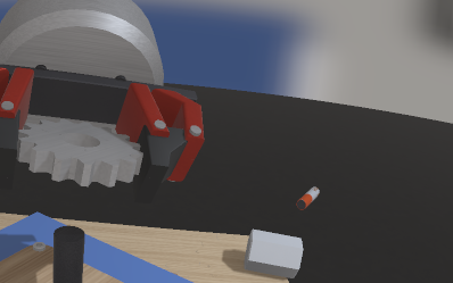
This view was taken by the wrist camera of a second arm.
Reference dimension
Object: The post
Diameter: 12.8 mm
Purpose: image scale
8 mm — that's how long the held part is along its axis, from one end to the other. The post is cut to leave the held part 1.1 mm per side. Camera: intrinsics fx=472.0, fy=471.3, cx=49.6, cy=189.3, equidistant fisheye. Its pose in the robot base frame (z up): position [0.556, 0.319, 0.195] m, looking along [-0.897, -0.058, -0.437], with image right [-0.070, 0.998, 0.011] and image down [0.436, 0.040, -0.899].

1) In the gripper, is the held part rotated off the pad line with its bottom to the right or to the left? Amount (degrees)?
0°

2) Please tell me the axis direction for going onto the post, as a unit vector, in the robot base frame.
[0.00, 0.00, -1.00]

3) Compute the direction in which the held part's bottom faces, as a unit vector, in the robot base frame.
[0.01, -0.12, -0.99]

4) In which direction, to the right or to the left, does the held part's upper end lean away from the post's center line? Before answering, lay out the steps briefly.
Bottom at (77, 159)
10 mm back along its center line: (81, 135)
If it were straight, that would be at (78, 134)
The difference has a component of 3.3 px to the right
At about 2.65 px/mm, that's 3.3 / 2.65 = 1.2 mm
Its upper end leans asin(1.2 / 10) = 7° that way, so its bottom points to the left
So: right

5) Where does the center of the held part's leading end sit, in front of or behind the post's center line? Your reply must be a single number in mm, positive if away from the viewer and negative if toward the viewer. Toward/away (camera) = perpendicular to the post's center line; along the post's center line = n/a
3.9

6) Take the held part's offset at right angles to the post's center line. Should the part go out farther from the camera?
No

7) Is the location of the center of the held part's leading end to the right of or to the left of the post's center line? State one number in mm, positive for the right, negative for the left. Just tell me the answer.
2.2

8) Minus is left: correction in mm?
-2.2 mm

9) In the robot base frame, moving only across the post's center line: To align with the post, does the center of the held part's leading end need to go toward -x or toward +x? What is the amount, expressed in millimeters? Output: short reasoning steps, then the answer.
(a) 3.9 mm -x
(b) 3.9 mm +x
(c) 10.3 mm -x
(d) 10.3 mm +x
Move to the right ≈ -2.2 mm, along [-0.01, 1.00, 0.00]
Move away from the viewer ≈ -3.9 mm, along [-1.00, -0.01, 0.00]
x: -2.2 × -0.01 + -3.9 × -1.0 = 3.9 mm
So: b

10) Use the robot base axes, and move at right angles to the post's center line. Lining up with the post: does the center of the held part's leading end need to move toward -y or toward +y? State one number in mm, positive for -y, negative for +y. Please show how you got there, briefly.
Move to the right ≈ -2.2 mm, along [-0.01, 1.00, 0.00]
Move away from the viewer ≈ -3.9 mm, along [-1.00, -0.01, 0.00]
y: -2.2 × 1.0 + -3.9 × -0.01 = -2.2 mm
So: 2.2
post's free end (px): (69, 233)
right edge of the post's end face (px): (85, 234)
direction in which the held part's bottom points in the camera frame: [-0.13, 0.89, 0.43]
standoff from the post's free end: 31.2 mm
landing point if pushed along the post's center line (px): (74, 228)
